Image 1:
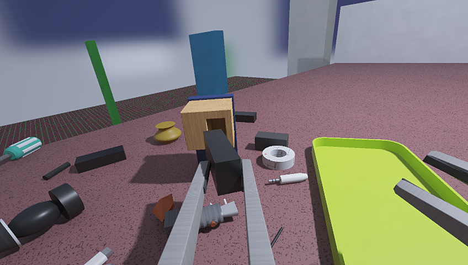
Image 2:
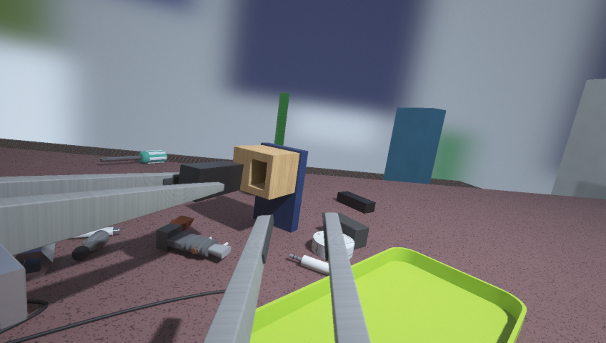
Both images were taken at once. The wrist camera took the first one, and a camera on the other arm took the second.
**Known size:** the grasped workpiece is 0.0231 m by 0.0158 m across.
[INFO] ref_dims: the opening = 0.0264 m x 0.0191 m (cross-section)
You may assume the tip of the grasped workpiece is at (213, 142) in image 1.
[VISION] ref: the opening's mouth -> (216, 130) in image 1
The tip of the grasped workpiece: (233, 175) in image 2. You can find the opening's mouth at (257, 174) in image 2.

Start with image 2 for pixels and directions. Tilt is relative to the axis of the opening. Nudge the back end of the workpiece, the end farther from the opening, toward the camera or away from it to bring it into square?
Away from it

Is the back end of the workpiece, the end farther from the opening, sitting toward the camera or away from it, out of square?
Toward the camera
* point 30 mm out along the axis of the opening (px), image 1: (214, 144)
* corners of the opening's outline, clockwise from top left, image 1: (206, 119), (224, 118), (227, 141), (209, 142)
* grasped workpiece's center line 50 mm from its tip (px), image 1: (225, 169)
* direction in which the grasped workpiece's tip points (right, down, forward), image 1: [-0.25, -0.30, 0.92]
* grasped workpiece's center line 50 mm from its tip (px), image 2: (198, 181)
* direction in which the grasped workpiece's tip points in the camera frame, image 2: [0.25, -0.08, 0.96]
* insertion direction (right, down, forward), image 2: [0.50, -0.10, 0.86]
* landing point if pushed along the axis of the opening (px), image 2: (257, 171)
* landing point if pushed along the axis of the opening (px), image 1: (216, 128)

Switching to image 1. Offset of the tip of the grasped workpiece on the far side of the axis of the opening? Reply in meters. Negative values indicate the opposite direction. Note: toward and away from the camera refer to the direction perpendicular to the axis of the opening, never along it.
-0.0024

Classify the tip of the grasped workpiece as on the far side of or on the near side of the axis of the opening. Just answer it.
near side
